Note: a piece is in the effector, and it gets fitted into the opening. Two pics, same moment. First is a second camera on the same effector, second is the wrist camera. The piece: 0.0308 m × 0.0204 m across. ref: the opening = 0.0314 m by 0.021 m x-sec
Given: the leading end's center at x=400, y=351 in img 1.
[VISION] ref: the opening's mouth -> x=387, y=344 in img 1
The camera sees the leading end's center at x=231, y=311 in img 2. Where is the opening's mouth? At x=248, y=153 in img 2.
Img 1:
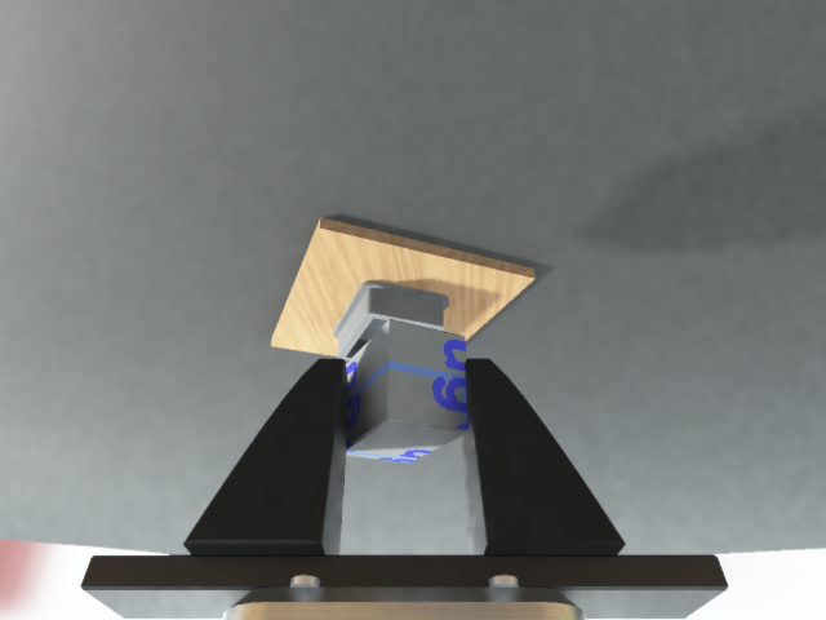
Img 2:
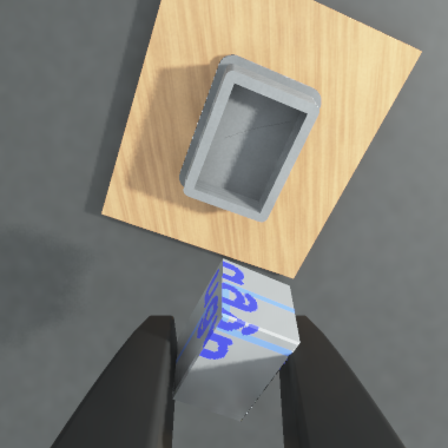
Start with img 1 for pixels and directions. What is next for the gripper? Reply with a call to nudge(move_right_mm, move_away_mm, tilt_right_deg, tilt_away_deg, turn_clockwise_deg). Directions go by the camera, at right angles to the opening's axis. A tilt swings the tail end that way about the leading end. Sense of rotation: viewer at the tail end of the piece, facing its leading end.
nudge(-3.7, 39.3, 0, 0, -4)

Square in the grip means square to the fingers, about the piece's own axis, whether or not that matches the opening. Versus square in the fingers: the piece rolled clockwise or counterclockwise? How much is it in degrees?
Clockwise, 26°

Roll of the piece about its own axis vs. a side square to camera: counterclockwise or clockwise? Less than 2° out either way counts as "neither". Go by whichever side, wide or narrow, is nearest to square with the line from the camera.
Clockwise
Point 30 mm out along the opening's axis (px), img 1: x=386, y=429
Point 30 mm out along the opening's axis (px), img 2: x=252, y=199
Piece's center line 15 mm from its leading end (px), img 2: x=232, y=347
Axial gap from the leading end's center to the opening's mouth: 21.3 mm
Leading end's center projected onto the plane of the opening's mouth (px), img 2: x=231, y=271
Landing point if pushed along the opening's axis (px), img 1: x=400, y=282

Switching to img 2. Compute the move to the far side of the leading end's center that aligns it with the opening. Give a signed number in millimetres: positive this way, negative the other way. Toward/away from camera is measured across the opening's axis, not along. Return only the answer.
-38.9

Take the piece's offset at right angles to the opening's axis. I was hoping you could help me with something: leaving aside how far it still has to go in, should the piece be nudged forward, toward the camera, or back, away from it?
forward
